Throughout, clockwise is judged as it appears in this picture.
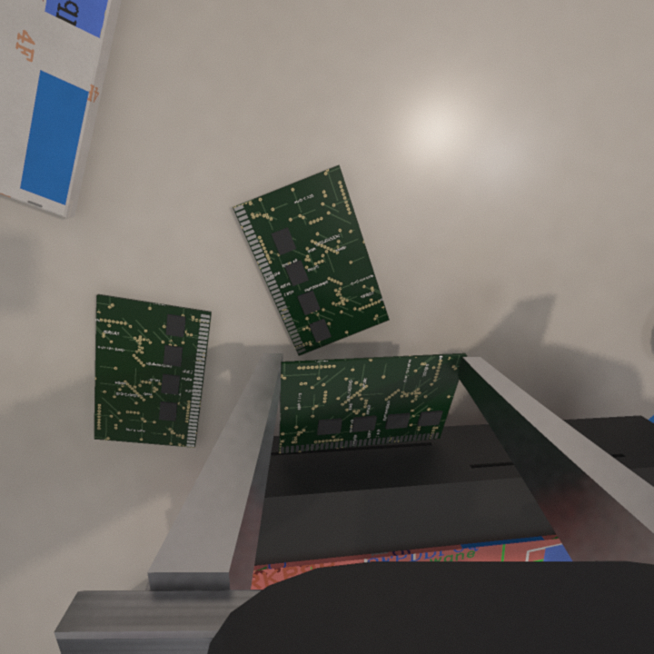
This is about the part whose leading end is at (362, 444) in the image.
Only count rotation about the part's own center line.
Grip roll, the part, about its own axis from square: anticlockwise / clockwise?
anticlockwise

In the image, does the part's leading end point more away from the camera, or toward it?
away

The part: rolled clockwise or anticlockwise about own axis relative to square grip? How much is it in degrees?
anticlockwise, 9°
